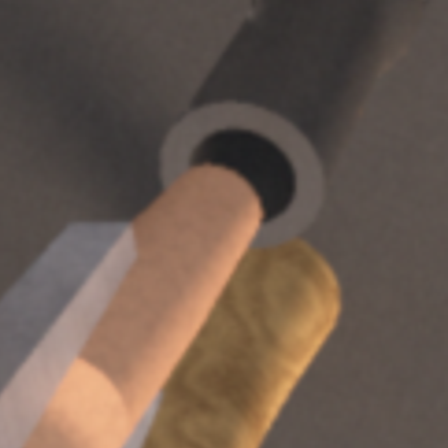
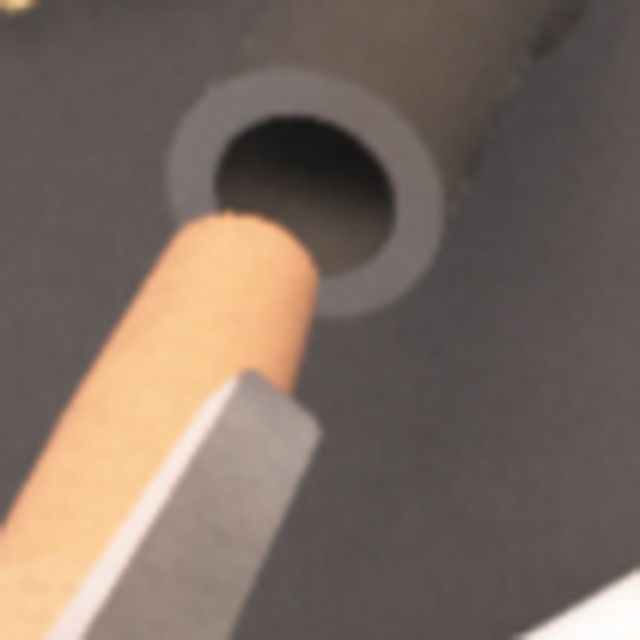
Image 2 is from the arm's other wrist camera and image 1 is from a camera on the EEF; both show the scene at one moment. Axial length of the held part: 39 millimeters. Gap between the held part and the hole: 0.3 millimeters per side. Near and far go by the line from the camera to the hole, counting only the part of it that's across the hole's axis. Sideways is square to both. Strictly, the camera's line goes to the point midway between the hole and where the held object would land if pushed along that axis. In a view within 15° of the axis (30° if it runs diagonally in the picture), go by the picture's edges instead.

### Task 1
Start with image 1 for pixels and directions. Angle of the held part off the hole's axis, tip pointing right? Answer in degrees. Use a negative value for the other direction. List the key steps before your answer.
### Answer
Tip at (216, 206)
30 mm back along its center line: (100, 354)
If it were straight, that would be at (129, 361)
The difference has a component of 28.6 px left
At about 11.28 px/mm, that's 28.6 / 11.28 = 2.5 mm
Its back end leans asin(2.5 / 30) = 5° that way, so its tip points right
Final answer: 5
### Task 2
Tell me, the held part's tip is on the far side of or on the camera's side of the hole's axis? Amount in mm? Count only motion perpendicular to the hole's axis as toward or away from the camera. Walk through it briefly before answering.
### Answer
Image 1: tip at (216, 206), hole at (242, 177)
Image 2: tip at (241, 281), hole at (305, 197)
Let g be the gap along the axis, d the offset away from image 1's camera, and s the offset to the right in image 1
s ≈ -1.0 mm
In image 1 it looks 4.1 mm out along the axis: 0.52 g + 0.85 d = 4.1
In image 2 it looks 6.9 mm out along the axis: 0.48 g - 0.61 d - 0.63 s = 6.9
Solving: g = 10.8 mm, d = -1.8 mm
Final answer: 1.8 mm to the camera's side
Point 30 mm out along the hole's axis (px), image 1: (165, 317)
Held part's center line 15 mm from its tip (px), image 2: (186, 405)
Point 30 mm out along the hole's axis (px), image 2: (176, 404)
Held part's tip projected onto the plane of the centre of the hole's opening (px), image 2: (284, 213)
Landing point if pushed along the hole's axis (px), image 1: (241, 161)
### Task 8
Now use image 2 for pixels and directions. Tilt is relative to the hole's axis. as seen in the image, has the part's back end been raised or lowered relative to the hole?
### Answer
it's been lowered.
